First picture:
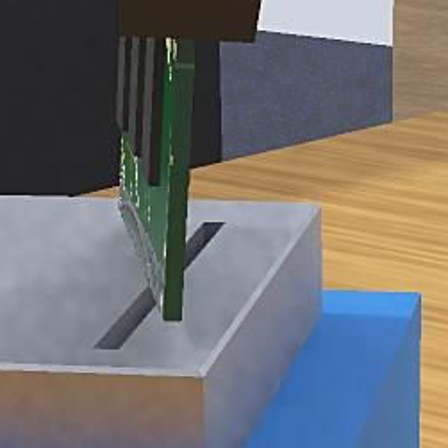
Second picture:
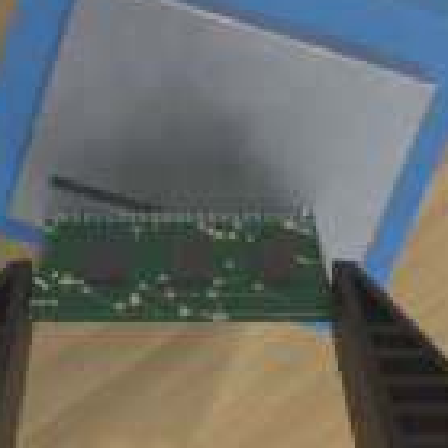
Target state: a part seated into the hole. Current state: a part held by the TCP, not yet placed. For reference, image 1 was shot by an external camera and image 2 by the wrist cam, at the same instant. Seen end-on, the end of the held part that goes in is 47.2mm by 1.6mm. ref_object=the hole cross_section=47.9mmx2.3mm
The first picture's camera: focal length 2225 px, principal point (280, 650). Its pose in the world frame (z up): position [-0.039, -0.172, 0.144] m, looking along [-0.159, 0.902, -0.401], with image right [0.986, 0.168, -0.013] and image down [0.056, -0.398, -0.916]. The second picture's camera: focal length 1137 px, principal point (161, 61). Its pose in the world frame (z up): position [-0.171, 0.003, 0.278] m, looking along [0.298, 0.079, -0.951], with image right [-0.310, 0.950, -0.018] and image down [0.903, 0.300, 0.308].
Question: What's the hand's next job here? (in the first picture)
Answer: Swing the part's back end 5° left, pivoting on its leading end. Twist it 18° clockwise, as seen from its back end. Shift the part 1.7 mm right. Then push it straight in.
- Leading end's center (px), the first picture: (147, 261)
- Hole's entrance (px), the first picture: (165, 279)
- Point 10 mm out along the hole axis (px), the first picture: (162, 173)
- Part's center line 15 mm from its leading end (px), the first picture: (154, 99)
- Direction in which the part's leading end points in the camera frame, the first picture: [-0.07, 0.93, 0.37]
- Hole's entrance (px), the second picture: (177, 219)
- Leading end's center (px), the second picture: (179, 215)
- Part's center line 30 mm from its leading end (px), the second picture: (182, 314)
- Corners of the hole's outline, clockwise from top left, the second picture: (51, 175), (304, 252), (300, 262), (48, 186)
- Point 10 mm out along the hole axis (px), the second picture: (177, 245)
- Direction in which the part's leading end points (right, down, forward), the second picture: [0.00, -0.39, 0.92]
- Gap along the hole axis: 1.7 mm
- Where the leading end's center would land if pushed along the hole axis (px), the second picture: (179, 211)
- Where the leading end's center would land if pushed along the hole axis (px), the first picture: (147, 278)

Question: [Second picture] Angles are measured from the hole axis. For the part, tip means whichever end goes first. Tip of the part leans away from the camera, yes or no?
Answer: No
